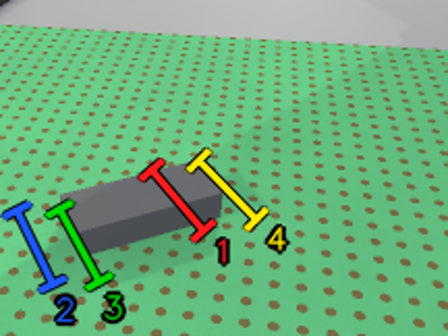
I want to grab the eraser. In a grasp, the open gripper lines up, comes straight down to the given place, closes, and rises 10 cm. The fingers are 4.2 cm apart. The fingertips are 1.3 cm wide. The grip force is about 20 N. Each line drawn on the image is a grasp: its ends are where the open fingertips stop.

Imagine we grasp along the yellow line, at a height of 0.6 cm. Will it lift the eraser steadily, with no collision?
No.
